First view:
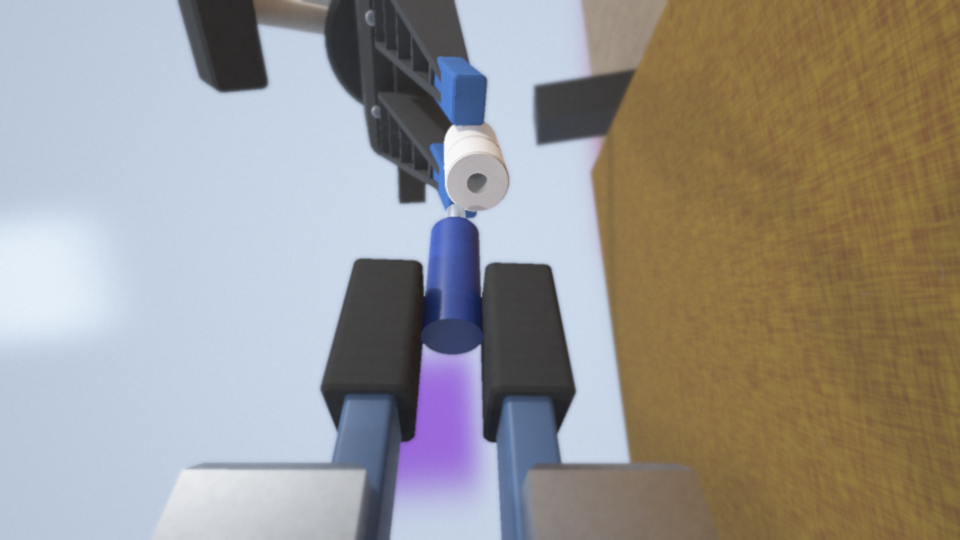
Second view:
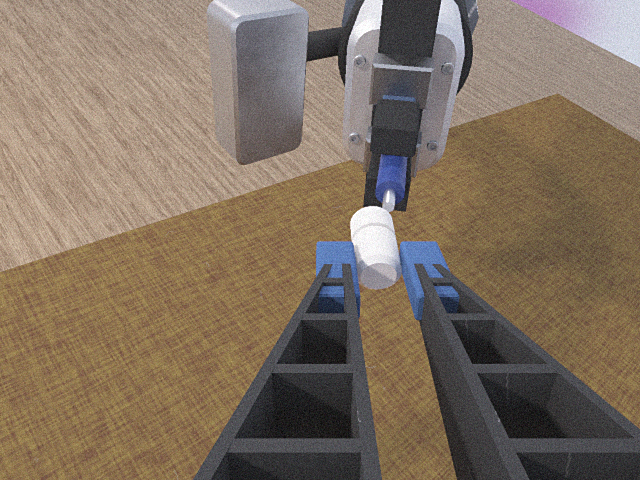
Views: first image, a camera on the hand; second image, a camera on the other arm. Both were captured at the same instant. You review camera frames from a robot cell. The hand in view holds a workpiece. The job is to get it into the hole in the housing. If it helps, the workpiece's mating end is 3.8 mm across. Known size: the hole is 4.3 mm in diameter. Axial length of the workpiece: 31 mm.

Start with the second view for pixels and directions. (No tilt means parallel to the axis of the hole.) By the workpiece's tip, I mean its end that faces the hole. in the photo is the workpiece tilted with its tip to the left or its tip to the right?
left

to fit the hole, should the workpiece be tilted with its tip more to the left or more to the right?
right

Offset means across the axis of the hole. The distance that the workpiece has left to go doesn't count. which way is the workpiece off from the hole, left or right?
right

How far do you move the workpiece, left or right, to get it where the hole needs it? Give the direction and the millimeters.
6 mm left

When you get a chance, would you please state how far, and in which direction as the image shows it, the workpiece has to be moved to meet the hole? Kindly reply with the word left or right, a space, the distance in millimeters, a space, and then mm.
left 6 mm

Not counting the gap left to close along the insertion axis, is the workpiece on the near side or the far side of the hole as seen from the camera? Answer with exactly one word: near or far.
near

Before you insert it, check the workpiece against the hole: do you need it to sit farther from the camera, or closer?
Farther

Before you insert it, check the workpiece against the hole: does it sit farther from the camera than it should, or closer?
Closer
